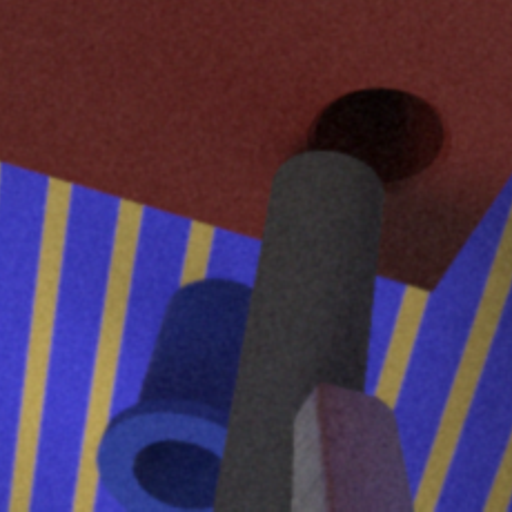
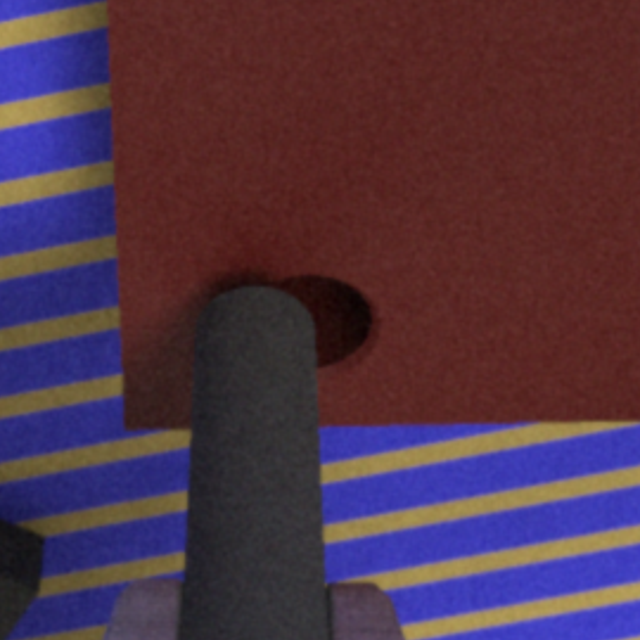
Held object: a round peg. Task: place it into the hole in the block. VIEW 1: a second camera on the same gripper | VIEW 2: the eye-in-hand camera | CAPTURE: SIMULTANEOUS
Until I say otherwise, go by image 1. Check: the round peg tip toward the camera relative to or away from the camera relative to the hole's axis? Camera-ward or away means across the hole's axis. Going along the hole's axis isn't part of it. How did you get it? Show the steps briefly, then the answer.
Image 1: tip at (329, 181), hole at (379, 142)
Image 2: tip at (254, 322), hole at (305, 329)
Let g be the gap along the axis, d the offset away from image 1's camera, and s the offset to the right in image 1
s ≈ -4.5 mm
In image 1 it looks 3.4 mm out along the axis: 0.69 g + 0.72 d + 0.02 s = 3.4
In image 2 it looks -4.2 mm across the axis (right is positive): -0.95 d + 0.31 s = -4.2
Solving: g = 2.0 mm, d = 3.0 mm
=> Away
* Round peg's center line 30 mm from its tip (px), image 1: (288, 475)
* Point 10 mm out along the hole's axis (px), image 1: (381, 225)
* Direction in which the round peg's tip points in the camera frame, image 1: [0.11, -0.55, 0.83]
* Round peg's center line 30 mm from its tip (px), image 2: (254, 617)
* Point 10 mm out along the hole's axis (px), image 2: (313, 420)
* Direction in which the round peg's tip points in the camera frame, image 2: [0.00, -0.49, 0.87]
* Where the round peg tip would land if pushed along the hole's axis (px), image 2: (254, 305)
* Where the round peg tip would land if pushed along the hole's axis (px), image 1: (329, 166)
